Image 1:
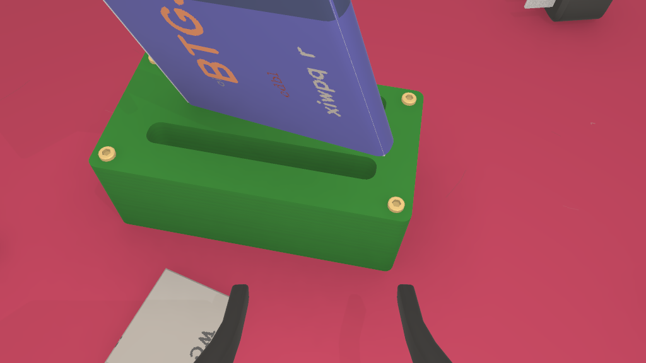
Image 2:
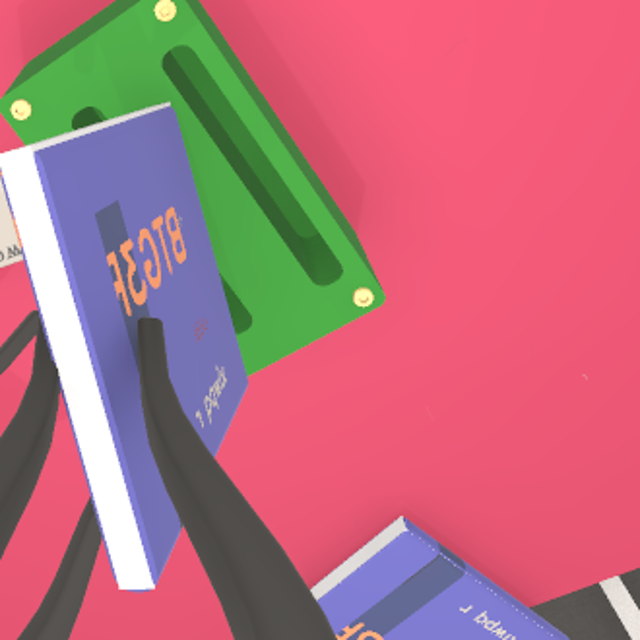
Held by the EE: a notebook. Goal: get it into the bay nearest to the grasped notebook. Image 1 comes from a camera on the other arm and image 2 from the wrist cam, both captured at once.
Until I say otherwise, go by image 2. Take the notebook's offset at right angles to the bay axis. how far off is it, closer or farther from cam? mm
farther, 2.0 mm
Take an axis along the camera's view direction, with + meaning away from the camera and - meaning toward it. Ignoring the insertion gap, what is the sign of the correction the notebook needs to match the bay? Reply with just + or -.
-
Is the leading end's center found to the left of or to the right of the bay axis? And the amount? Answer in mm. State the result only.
Right, 8.8 mm
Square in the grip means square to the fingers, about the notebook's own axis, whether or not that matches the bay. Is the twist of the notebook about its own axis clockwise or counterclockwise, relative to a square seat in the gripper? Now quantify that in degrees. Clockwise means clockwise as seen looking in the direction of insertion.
Counterclockwise, 16°
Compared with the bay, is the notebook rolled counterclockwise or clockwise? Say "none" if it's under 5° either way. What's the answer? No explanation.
Clockwise
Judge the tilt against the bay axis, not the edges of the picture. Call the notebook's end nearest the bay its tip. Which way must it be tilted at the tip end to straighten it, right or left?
left
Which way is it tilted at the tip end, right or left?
right
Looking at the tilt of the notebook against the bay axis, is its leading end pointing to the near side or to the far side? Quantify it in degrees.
Far side, 11°
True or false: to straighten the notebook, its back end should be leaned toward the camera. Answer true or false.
false
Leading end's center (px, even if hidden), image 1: [282, 119]
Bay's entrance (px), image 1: [260, 150]
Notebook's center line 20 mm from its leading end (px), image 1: [259, 81]
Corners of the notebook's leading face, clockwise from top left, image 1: [198, 88], [393, 138], [384, 157], [189, 103]
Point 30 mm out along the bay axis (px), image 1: [254, 90]
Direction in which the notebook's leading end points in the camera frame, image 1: [0.28, 0.47, 0.84]
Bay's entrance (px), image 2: [165, 225]
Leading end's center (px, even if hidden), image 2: [197, 249]
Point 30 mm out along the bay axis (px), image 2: [163, 276]
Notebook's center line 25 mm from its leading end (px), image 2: [172, 276]
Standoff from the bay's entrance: 11.0 mm
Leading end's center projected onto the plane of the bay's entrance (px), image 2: [196, 232]
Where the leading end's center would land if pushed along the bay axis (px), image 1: [282, 139]
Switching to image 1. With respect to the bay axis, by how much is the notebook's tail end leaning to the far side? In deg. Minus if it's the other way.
-1
